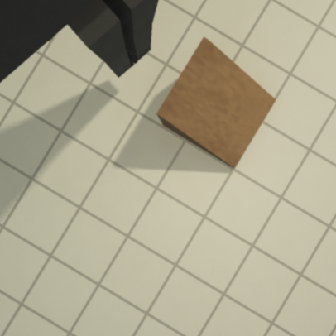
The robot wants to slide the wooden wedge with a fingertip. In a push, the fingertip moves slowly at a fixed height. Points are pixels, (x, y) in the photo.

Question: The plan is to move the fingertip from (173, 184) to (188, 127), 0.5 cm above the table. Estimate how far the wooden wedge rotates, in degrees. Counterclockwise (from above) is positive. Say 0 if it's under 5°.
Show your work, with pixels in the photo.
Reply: In the photo, it goes mostly up.
The center of mass is at (209, 103).
The push's line passes left of the center of mass.
Pushing up, left of the center of mass, turns it clockwise.
Answer: -18
